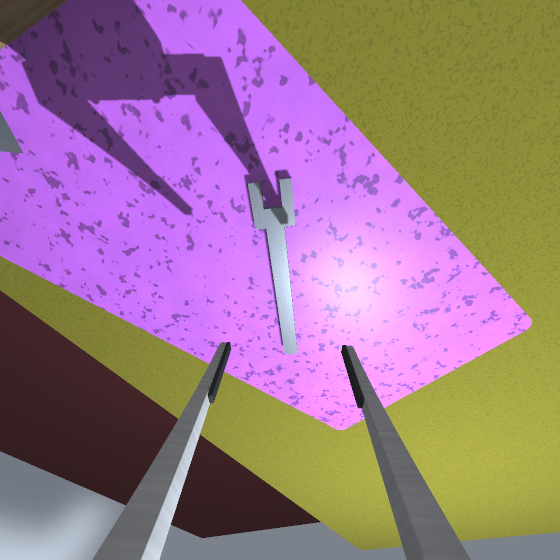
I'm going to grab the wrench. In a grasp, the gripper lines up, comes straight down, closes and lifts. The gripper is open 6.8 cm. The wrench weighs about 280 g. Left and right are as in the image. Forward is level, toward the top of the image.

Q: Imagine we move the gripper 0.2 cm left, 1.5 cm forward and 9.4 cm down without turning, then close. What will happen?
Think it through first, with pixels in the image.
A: Open fingertips: (251, 263) and (319, 264)
Their height above the table: 0.7 cm
Way in: clear.
The fingers overlap it by 0.3 cm from their tips.
Width at the pads: 1.6 cm
Once gripped, the pads press on it head-on.
Weight: about 280 g
Center of mass: (281, 276), 1.5 cm horizontally from the middle of where it's gripped
The pads can hold that.
Answer: It's held firmly, and lifts cleanly.
